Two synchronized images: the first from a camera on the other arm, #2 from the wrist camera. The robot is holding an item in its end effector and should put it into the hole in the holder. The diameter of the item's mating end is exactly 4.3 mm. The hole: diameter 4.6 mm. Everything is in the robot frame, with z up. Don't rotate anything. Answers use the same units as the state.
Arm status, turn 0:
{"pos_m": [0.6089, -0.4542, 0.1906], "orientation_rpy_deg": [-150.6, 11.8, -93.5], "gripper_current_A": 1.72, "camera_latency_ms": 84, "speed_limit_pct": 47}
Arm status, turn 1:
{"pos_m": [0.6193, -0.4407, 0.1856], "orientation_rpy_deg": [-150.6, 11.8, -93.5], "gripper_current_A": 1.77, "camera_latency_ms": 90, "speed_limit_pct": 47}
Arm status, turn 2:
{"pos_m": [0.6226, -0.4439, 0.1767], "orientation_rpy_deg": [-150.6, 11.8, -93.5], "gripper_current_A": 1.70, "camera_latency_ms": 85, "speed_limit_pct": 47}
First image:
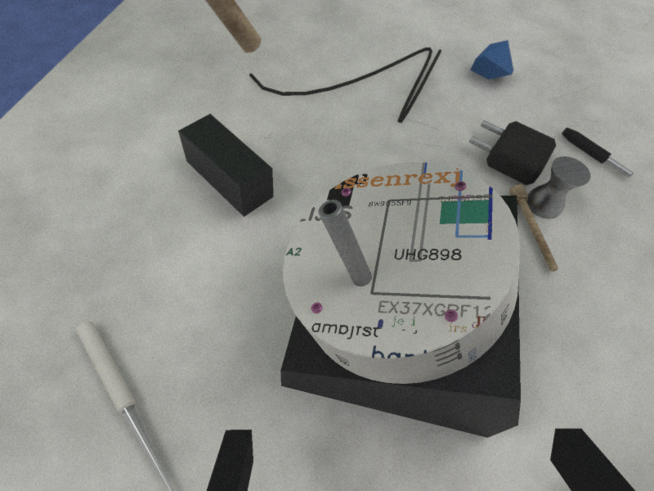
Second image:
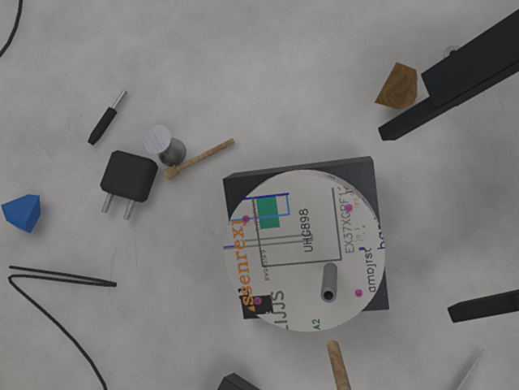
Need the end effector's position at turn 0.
[0.6089, -0.4542, 0.1906]
